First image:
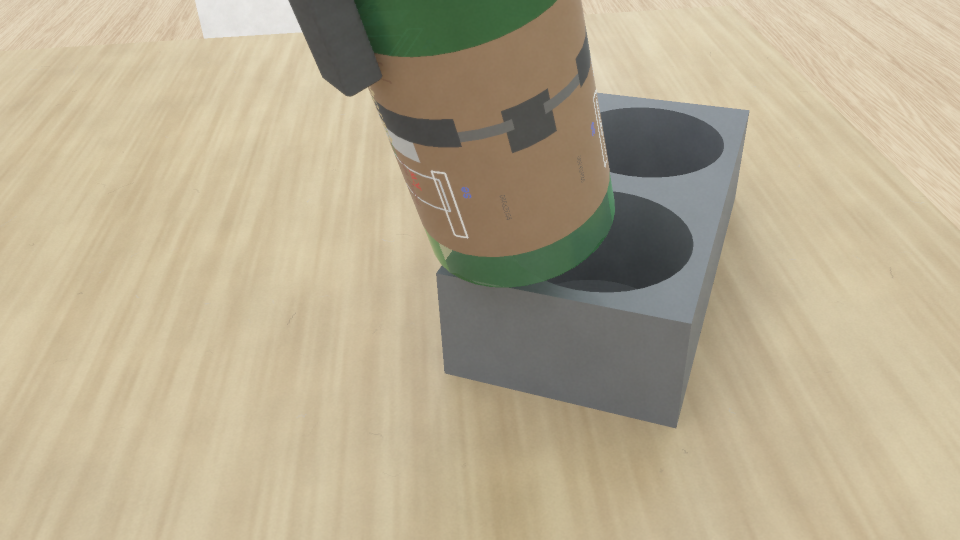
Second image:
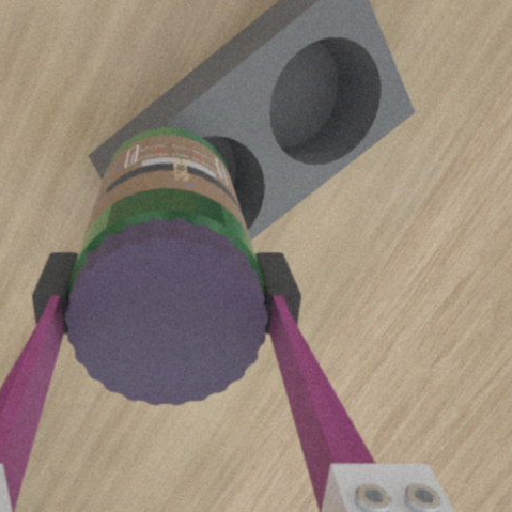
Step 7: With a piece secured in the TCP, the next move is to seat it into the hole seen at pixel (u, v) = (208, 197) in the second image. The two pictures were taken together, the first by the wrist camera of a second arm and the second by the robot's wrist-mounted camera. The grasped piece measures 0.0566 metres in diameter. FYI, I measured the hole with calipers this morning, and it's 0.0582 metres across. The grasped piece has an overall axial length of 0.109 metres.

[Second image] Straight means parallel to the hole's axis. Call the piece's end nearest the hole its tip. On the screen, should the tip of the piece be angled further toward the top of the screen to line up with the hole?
No
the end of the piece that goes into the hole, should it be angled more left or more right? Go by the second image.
left
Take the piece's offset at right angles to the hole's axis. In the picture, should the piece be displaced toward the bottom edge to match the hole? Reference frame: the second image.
Yes
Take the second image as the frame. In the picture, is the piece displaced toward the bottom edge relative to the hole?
No
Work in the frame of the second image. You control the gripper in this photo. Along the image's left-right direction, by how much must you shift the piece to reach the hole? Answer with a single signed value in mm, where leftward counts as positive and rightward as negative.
-24 mm
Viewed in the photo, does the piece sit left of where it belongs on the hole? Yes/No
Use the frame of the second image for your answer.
Yes
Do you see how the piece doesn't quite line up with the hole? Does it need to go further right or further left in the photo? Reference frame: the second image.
It needs to go further right.
